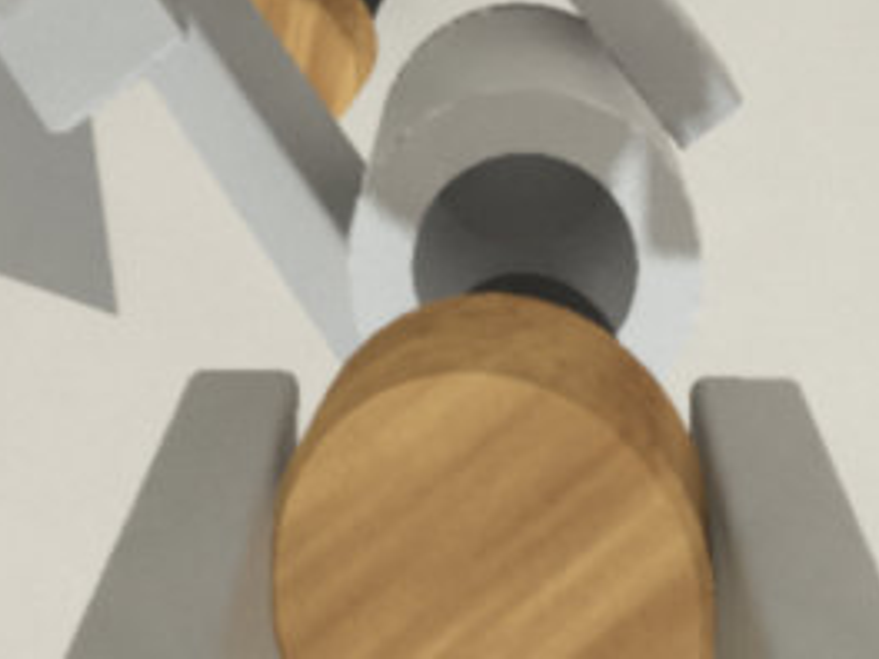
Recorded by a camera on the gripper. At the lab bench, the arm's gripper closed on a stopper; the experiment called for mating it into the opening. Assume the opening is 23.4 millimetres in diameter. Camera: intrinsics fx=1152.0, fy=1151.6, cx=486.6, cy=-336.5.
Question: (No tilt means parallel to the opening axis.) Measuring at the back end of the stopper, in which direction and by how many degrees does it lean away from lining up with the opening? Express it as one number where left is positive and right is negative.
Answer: +8°

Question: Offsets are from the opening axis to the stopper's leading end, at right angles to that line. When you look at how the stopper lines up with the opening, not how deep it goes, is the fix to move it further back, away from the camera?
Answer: No

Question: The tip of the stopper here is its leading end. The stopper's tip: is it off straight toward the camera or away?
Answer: Away, by 4°.

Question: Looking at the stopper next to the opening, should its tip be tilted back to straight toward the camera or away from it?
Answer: Its tip should be tilted back toward the camera.

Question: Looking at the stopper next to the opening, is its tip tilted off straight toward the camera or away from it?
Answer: Its tip is tilted off away from the camera.
